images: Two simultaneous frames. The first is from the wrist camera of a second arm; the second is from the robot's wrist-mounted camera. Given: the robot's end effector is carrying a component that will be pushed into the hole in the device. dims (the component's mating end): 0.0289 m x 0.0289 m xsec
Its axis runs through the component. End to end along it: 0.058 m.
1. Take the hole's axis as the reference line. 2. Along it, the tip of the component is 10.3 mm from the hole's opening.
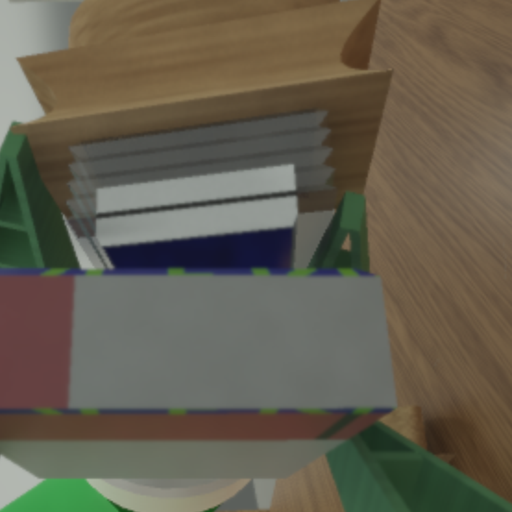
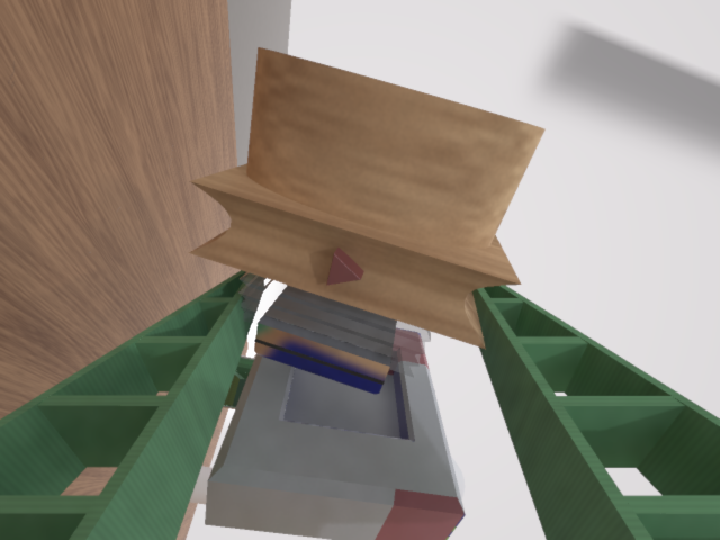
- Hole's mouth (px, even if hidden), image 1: (161, 345)
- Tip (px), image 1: (205, 282)
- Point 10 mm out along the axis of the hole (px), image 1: (161, 290)
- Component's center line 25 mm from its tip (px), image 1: (202, 156)
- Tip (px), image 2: (331, 336)
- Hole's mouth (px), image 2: (350, 377)
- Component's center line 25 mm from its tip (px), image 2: (354, 251)
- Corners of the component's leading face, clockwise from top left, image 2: (300, 293), (388, 322), (374, 394), (257, 354)
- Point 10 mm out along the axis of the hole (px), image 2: (359, 349)
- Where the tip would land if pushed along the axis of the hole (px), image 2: (323, 365)
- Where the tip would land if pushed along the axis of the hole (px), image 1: (207, 339)

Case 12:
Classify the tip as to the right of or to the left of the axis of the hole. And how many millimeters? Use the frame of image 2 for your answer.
7.7 mm left

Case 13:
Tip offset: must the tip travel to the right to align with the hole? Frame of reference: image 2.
Yes

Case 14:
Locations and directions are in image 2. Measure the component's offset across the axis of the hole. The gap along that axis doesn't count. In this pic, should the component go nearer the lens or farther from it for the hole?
Nearer

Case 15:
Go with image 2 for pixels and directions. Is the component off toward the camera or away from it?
away

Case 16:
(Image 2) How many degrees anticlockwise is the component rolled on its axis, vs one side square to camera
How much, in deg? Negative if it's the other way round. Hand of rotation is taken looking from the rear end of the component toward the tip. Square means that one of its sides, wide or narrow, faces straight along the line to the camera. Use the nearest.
-5

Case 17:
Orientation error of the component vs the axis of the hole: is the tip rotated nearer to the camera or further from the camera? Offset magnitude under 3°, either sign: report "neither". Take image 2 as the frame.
neither

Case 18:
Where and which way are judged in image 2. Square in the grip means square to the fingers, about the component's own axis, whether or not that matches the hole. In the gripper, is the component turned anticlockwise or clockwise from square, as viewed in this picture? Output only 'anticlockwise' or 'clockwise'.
clockwise

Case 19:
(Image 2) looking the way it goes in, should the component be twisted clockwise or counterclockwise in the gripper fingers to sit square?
counterclockwise

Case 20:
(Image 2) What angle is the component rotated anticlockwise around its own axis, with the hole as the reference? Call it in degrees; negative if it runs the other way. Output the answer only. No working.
-11

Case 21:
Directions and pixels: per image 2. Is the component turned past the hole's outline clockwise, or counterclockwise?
clockwise

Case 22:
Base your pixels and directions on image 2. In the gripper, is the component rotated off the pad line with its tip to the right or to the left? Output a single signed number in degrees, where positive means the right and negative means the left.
-14
